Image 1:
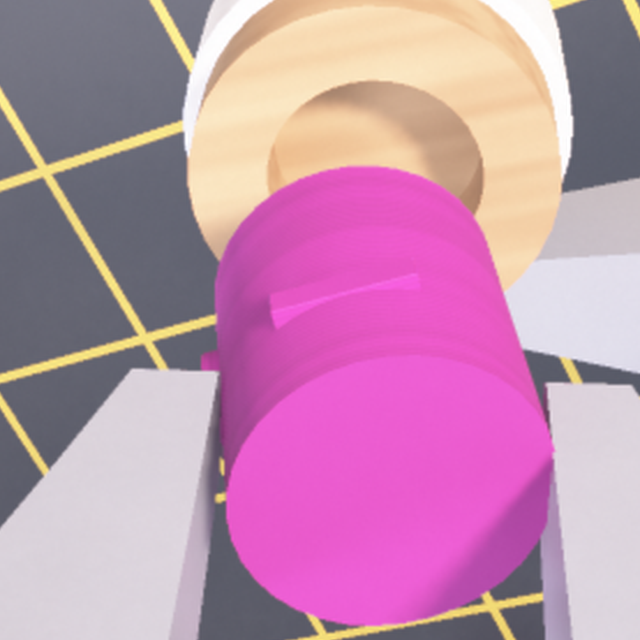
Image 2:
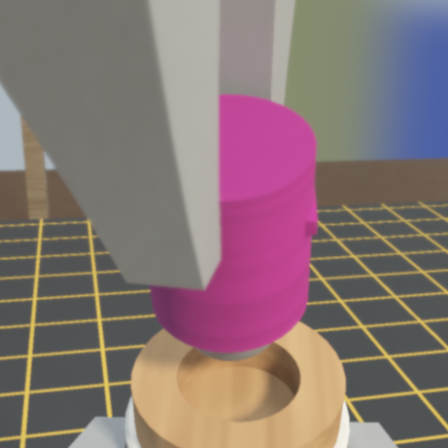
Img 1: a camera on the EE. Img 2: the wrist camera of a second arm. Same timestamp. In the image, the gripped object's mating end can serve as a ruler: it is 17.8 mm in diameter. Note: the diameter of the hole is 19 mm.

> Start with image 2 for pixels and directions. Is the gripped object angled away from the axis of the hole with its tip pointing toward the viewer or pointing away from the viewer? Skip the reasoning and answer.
Away

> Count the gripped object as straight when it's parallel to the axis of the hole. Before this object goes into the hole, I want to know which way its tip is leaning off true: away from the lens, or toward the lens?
Away from the lens

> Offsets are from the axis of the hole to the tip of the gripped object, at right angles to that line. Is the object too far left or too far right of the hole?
left

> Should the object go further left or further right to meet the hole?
right

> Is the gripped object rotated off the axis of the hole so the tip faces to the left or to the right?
Right

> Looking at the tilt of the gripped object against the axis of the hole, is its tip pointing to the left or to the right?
Right

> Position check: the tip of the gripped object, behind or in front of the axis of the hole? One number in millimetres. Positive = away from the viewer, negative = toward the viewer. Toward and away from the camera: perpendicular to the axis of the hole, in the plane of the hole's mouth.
2.6

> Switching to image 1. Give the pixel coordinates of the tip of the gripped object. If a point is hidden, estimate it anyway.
(346, 241)

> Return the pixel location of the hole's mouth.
(375, 178)

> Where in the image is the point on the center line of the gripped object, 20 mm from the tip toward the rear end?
(373, 383)

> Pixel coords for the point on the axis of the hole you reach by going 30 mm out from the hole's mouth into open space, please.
(364, 380)

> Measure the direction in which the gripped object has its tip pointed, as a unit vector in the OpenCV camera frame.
[-0.16, -0.41, 0.90]

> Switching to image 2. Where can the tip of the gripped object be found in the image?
(231, 326)

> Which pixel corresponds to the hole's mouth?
(239, 375)

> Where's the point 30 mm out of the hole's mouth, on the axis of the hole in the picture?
(243, 206)

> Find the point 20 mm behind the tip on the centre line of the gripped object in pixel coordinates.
(226, 224)

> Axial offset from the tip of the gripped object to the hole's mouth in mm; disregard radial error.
7.6 mm

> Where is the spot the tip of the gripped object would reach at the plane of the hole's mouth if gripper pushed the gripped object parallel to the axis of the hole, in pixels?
(231, 363)

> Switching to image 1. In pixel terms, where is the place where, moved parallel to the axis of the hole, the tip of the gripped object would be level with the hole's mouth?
(350, 197)
